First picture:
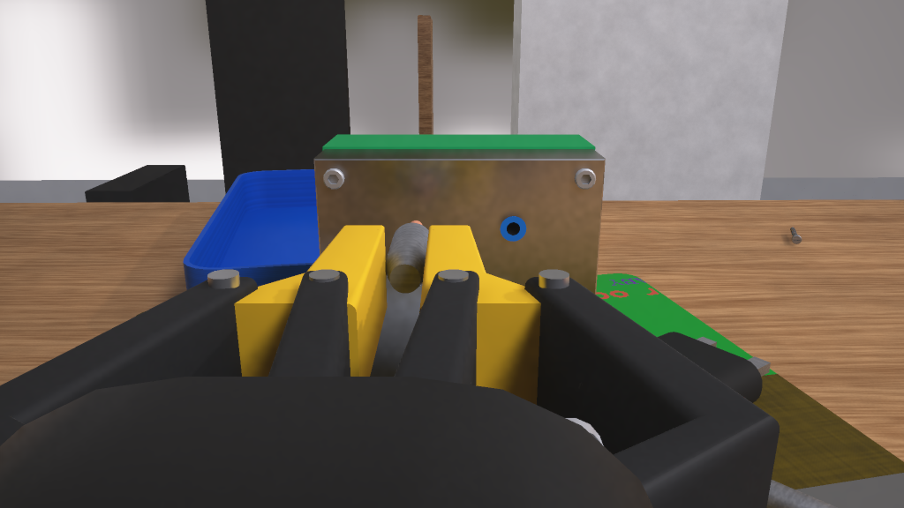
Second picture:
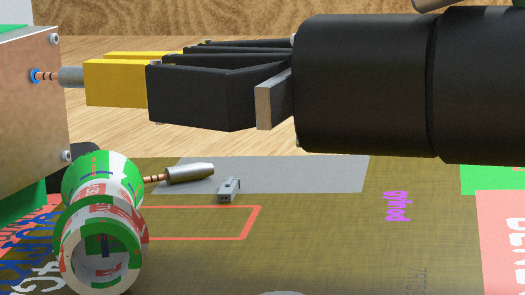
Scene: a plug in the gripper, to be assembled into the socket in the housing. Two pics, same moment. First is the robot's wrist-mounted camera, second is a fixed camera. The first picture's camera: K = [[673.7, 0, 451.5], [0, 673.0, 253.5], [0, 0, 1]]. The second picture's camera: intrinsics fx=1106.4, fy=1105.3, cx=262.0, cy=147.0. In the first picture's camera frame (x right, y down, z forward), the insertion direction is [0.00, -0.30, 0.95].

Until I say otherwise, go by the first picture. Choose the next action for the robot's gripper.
Move the plug 26.7 mm right and 5.6 mm down in the image. Then push it straight in.
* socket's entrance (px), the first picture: (513, 228)
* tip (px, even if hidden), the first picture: (416, 226)
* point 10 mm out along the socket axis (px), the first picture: (516, 238)
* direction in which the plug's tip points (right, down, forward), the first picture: [0.00, -0.31, 0.95]
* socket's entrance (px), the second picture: (36, 76)
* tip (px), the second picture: (36, 76)
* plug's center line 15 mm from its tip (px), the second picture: (65, 76)
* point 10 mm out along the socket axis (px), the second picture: (54, 76)
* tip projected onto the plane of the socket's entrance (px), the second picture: (2, 75)
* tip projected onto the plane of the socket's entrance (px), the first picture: (419, 209)
